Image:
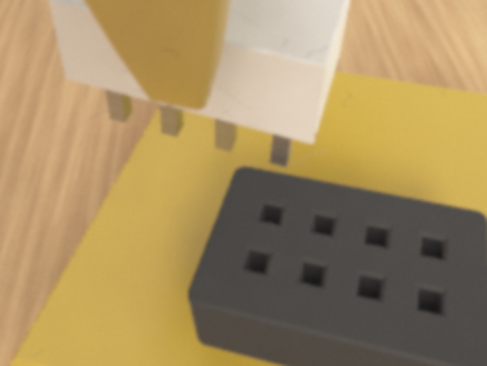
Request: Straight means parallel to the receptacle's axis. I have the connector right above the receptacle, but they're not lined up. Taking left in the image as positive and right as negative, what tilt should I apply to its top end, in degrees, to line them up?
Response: 5°
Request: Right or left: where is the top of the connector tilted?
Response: right
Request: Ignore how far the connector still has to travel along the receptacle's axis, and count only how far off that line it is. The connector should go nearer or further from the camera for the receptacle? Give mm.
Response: Nearer, 14.4 mm.
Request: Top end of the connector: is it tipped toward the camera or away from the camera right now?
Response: toward
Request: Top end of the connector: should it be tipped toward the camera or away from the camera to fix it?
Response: away
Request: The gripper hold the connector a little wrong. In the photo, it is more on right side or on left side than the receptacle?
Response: Left side
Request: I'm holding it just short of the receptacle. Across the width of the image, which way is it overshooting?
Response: To the left.
